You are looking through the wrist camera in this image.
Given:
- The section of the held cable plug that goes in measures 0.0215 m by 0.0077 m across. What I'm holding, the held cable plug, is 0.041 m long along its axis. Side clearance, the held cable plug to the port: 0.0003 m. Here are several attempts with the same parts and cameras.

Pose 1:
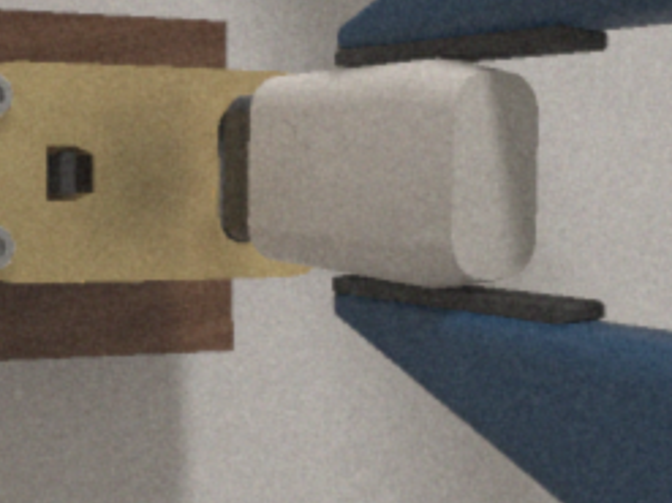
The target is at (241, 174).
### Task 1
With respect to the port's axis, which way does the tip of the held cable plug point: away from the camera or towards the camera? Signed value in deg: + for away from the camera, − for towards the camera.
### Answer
-1.8
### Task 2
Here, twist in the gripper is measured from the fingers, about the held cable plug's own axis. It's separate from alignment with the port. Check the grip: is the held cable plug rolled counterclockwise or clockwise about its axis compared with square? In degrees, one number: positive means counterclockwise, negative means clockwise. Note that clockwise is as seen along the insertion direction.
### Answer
0.3

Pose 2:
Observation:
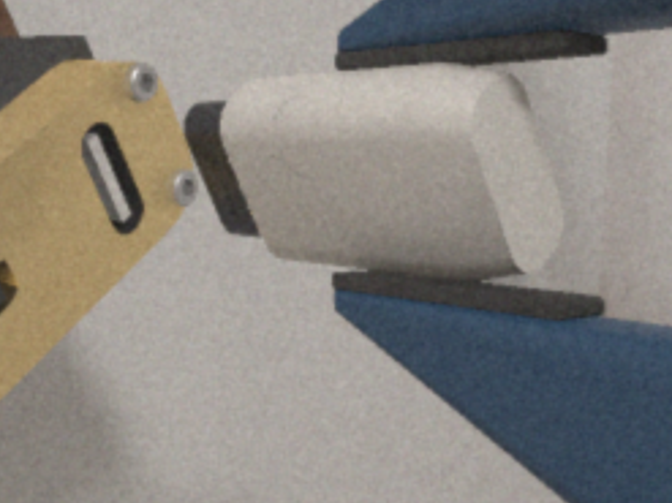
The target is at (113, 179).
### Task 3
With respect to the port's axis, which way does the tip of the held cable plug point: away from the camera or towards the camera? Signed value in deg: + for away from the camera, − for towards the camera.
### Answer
4.9
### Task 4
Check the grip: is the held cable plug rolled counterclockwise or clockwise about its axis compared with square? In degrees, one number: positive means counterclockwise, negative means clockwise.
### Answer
31.8

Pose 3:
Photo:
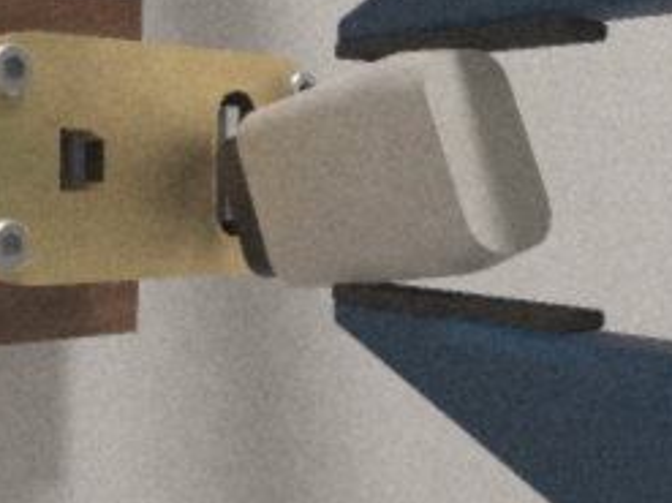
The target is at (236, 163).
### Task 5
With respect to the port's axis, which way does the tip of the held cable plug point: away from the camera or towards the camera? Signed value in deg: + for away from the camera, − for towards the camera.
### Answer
14.9
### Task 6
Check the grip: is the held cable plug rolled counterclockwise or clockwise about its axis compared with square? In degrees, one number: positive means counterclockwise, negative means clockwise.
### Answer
10.8

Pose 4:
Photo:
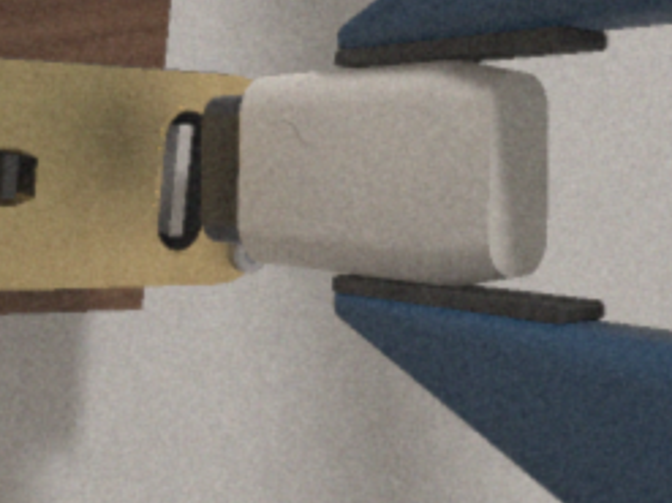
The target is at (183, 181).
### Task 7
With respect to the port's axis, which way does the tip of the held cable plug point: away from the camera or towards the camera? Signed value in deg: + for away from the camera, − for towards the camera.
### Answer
-7.5
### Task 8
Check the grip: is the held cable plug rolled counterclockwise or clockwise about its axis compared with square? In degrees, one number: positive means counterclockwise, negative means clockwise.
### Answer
0.0

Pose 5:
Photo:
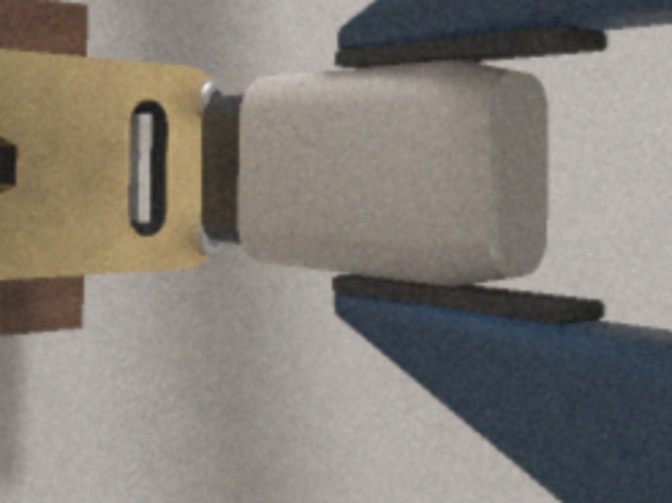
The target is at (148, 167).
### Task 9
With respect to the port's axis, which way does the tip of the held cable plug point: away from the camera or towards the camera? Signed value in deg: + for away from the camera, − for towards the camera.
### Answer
0.0
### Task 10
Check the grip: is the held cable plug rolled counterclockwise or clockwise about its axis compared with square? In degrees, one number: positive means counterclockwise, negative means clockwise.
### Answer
0.0

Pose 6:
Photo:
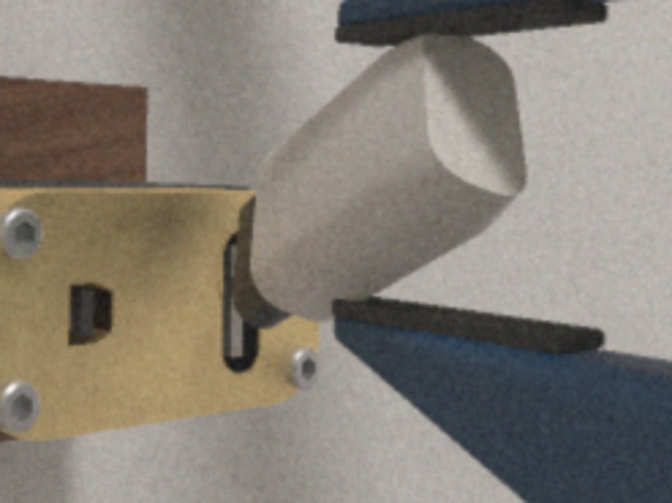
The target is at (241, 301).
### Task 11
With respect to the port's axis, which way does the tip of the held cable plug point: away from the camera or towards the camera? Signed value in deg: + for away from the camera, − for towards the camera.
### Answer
17.7
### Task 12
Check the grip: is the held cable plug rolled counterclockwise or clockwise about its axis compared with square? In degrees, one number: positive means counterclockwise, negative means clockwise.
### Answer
-24.5

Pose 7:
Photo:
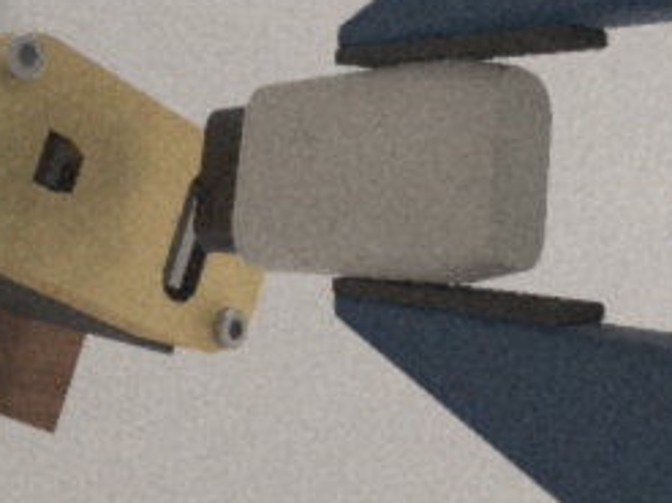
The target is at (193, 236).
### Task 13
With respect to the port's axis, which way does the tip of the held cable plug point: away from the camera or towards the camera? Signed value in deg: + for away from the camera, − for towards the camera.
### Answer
-1.4
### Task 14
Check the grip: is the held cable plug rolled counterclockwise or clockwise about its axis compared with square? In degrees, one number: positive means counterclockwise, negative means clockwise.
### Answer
-12.5

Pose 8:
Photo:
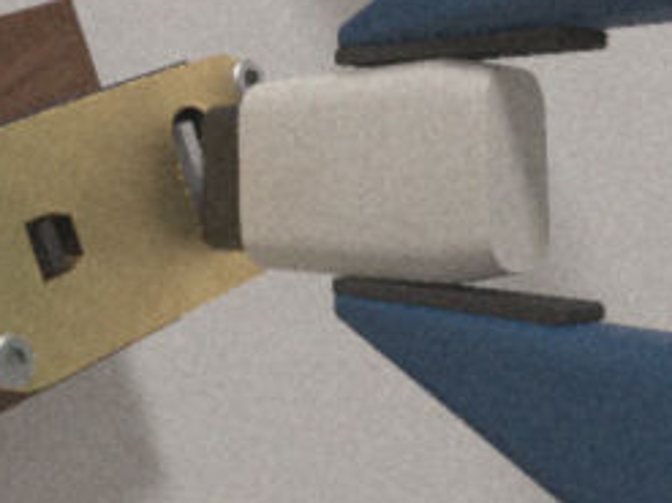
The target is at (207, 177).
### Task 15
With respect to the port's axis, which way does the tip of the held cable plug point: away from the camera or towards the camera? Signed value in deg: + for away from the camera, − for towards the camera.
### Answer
-1.1
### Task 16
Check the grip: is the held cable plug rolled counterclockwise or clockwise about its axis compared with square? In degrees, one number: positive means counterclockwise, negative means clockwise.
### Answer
0.0
